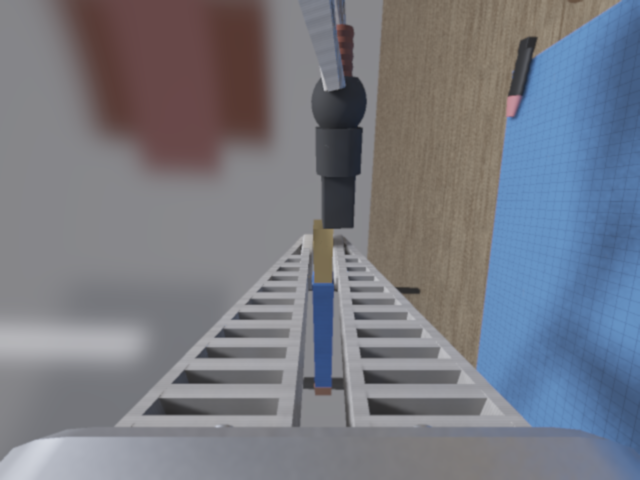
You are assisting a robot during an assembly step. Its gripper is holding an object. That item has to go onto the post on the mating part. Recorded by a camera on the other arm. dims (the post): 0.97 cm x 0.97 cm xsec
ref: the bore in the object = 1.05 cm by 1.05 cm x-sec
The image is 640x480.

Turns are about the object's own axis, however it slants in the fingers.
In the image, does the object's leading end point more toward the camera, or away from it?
away

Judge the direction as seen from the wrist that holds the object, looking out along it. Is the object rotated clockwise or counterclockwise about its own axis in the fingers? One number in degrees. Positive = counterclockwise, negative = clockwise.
13
